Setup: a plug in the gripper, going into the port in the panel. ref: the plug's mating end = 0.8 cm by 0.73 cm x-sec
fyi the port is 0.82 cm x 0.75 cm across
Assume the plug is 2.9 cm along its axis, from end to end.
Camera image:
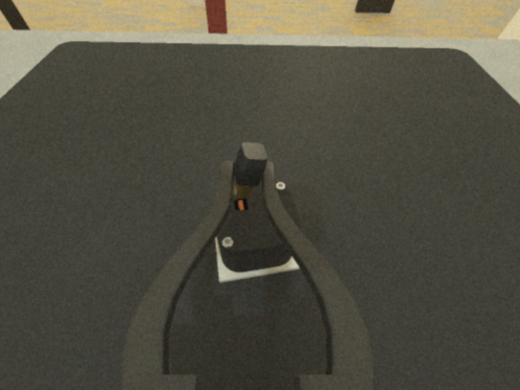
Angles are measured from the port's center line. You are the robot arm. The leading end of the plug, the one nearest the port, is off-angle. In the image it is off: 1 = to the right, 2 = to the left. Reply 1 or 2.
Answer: 2

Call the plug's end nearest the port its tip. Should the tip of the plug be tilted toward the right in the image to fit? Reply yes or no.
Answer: yes

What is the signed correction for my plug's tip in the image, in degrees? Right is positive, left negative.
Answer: 14°

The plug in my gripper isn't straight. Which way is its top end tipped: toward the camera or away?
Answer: Away from the camera.

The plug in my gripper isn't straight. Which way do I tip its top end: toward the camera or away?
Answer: Toward the camera.

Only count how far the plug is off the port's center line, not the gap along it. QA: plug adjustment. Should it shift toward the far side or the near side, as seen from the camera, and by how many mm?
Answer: Near side, 1.4 mm

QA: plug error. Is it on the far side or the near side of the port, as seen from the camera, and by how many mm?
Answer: Far side, 1.4 mm
